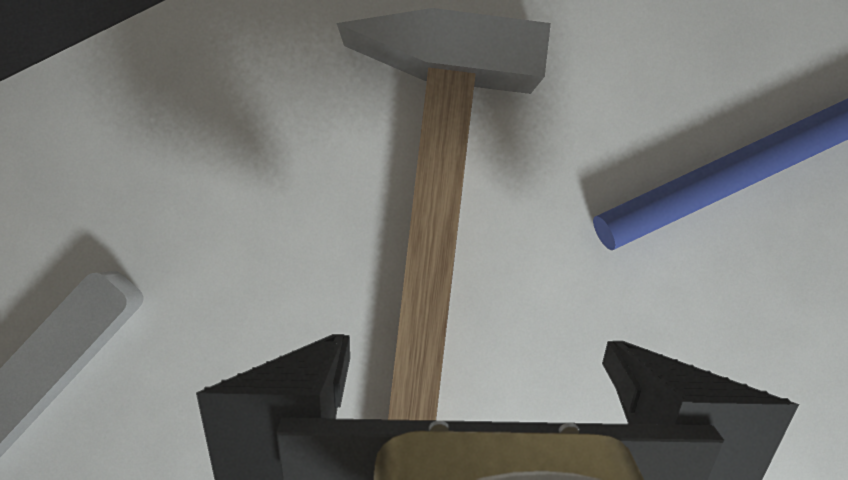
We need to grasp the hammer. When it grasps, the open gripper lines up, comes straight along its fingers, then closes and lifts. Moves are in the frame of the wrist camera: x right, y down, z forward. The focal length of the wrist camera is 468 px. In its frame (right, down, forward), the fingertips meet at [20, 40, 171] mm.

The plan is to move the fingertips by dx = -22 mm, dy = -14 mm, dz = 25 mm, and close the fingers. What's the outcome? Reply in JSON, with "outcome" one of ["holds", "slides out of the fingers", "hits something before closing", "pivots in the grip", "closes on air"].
{"outcome": "closes on air"}

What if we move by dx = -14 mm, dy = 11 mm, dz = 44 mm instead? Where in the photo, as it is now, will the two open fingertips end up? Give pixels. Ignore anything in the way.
[334, 349] and [537, 353]

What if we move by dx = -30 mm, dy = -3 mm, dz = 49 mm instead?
[301, 315] and [499, 320]
